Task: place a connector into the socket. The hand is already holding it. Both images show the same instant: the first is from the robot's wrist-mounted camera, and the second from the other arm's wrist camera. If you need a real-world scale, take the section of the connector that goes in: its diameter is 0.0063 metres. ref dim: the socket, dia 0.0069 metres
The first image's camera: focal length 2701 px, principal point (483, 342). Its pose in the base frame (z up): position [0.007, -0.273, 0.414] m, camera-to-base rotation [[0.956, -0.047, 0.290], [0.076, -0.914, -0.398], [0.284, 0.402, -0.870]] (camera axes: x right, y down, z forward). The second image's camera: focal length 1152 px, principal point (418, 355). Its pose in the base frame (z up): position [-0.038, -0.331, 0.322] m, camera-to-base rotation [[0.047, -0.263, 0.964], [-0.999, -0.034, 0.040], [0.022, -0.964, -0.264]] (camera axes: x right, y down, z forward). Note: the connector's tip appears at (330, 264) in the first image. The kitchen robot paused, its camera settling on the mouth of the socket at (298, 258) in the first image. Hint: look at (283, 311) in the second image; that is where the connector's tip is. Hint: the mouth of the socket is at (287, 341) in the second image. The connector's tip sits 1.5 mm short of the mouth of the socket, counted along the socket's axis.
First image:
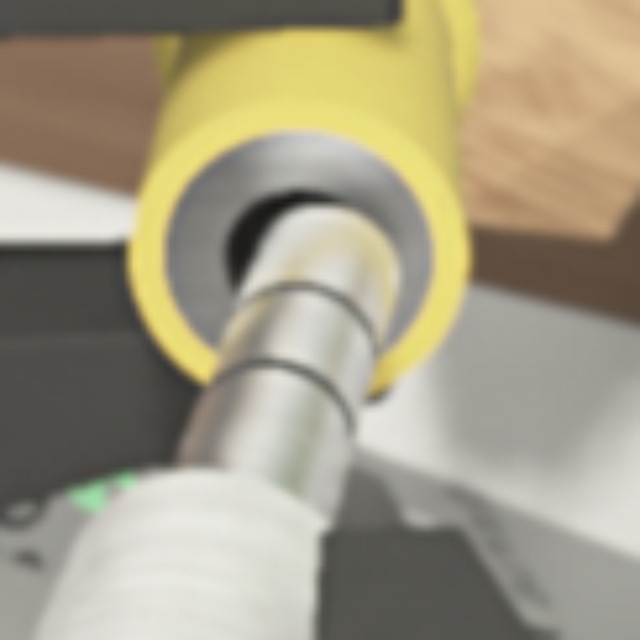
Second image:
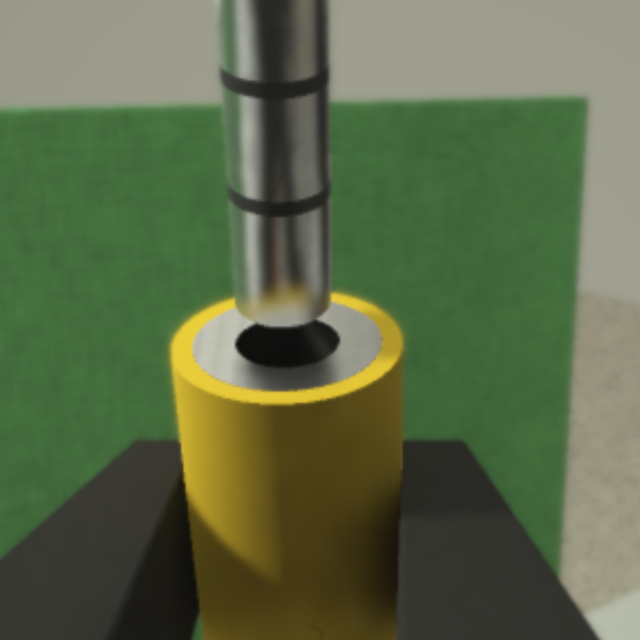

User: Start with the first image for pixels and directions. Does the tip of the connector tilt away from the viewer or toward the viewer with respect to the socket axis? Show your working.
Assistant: Tip at (330, 264)
20 mm back along its center line: (260, 471)
If it were straight, that would be at (318, 458)
The difference has a component of 18.4 px away from the viewer
At about 23.29 px/mm, that's 18.4 / 23.29 = 0.8 mm
Its back end leans asin(0.8 / 20) = 2° that way, so its tip points toward the viewer
Answer: toward
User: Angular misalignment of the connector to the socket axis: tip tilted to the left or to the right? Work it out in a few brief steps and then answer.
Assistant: Tip at (330, 264)
20 mm back along its center line: (260, 471)
If it were straight, that would be at (318, 458)
The difference has a component of 56.8 px to the left
At about 26.23 px/mm, that's 56.8 / 26.23 = 2.2 mm
Its back end leans asin(2.2 / 20) = 6° that way, so its tip points to the right
Answer: right
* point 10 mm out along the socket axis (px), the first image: (290, 345)
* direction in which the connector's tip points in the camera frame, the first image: [0.08, -0.43, 0.90]
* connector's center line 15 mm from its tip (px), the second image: (276, 100)
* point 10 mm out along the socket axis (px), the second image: (280, 201)
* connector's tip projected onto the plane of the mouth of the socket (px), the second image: (284, 331)
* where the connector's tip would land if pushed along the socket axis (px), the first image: (331, 251)
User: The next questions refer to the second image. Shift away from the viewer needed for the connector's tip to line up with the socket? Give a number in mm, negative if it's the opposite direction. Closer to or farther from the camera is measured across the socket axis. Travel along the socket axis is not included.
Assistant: -1.5
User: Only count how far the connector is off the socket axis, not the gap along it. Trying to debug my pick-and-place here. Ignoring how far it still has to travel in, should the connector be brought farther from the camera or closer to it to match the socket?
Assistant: Closer
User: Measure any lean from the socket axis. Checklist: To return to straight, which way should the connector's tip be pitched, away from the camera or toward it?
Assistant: The tip should be pitched 7° toward the camera.
